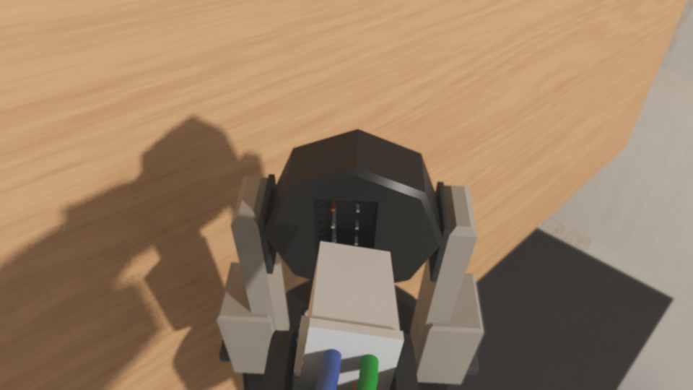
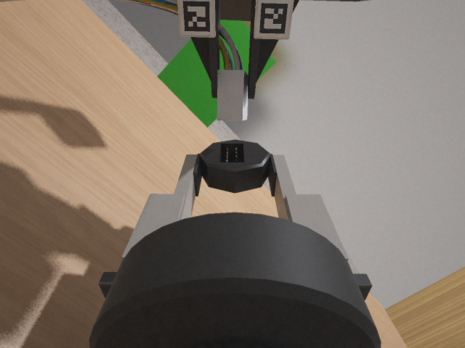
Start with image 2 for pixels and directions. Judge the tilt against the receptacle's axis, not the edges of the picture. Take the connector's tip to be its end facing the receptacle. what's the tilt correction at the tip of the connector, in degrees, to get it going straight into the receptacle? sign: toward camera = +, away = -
-17°
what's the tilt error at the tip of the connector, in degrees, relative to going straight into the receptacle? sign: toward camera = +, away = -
+17°
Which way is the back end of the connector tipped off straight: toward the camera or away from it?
The back end is tipped away from the camera.
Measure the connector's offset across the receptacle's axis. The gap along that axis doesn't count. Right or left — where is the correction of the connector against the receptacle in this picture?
Left
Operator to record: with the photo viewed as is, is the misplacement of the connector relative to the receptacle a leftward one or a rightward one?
Rightward
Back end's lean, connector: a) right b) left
a
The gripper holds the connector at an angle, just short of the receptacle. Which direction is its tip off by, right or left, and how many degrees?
Left, 2 degrees
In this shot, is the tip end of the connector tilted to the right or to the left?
It's tilted to the left.
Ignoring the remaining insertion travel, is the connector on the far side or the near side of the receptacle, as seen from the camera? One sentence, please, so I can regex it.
It is on the far side.
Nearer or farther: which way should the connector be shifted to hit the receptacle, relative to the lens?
Nearer
